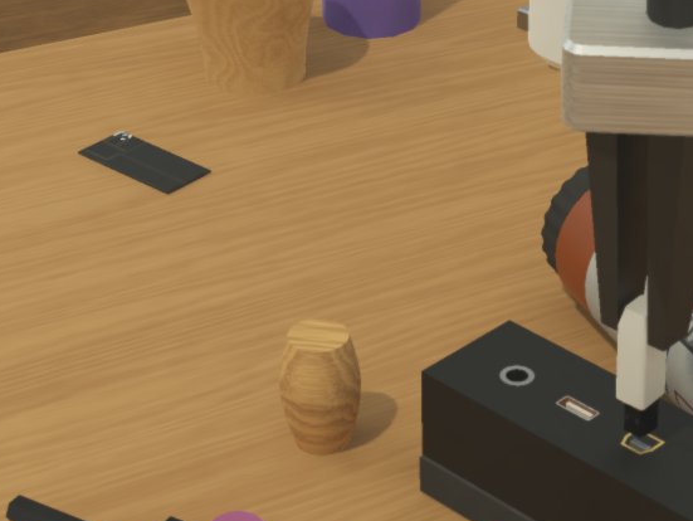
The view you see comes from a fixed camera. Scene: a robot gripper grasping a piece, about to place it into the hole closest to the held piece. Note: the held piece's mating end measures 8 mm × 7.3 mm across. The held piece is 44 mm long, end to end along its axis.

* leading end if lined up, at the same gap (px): (641, 430)
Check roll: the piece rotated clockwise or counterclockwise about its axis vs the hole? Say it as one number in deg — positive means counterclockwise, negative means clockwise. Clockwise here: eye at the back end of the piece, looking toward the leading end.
3
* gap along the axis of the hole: 4 mm
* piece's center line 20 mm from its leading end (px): (641, 373)
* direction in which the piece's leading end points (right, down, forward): [-0.01, 0.79, 0.62]
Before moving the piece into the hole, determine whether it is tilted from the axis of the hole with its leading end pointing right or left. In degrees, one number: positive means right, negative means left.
2
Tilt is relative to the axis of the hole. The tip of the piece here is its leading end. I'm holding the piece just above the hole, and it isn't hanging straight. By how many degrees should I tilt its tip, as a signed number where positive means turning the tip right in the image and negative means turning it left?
-2°
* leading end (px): (639, 428)
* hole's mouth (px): (640, 442)
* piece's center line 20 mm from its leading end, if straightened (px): (643, 372)
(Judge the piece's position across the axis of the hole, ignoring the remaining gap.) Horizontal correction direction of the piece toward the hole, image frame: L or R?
R
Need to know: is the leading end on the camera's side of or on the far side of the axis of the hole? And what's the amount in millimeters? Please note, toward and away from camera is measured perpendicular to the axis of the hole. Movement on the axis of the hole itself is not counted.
1 mm to the far side
